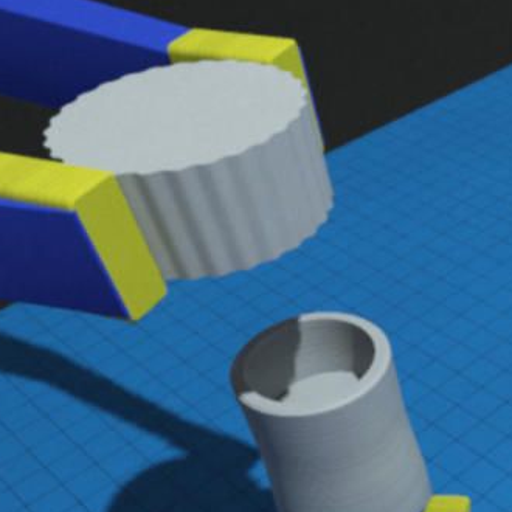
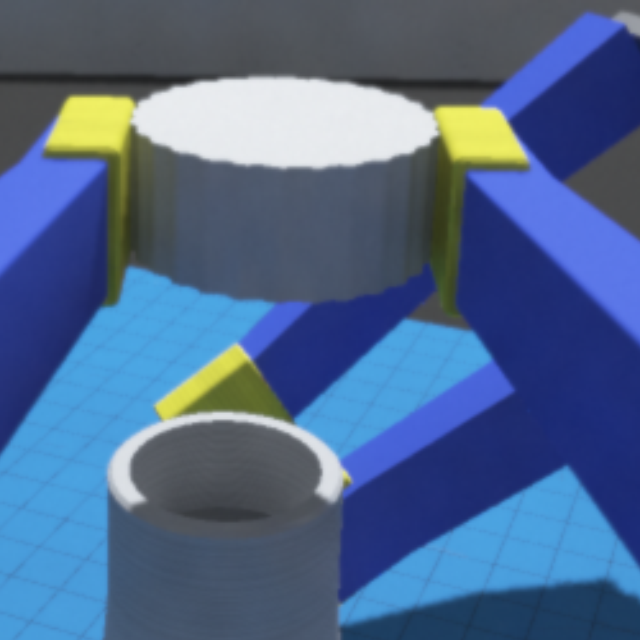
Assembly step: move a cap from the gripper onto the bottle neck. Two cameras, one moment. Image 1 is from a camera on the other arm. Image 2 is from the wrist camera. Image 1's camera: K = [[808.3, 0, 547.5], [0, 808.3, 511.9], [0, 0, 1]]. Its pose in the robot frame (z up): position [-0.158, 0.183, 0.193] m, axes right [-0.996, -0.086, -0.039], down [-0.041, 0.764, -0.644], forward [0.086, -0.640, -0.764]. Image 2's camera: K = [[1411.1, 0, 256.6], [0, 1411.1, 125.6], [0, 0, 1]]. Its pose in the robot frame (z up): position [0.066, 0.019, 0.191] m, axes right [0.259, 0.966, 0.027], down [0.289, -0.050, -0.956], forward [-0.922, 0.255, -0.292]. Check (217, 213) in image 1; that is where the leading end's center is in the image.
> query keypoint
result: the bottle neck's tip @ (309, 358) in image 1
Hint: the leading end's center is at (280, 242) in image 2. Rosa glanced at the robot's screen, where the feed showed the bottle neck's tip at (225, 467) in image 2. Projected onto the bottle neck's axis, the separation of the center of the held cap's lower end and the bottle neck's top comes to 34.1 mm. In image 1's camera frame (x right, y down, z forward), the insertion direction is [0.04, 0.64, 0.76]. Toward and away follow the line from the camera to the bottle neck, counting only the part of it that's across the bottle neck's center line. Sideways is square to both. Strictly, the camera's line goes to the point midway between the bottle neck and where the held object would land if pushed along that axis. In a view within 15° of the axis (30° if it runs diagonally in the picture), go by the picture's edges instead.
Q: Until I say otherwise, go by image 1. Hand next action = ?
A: Move the cap 6.7 mm to the right and 2.2 mm further from the camera. Then slide it straight on.
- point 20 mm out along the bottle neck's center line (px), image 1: (280, 271)
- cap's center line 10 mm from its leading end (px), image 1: (194, 153)
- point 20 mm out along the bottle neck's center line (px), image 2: (229, 331)
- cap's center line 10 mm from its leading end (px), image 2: (283, 166)
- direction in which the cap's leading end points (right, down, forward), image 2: [-0.03, 0.96, 0.29]
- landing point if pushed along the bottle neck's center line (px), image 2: (272, 481)
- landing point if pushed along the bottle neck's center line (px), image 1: (278, 375)
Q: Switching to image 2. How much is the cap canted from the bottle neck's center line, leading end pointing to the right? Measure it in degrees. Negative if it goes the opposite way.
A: 0
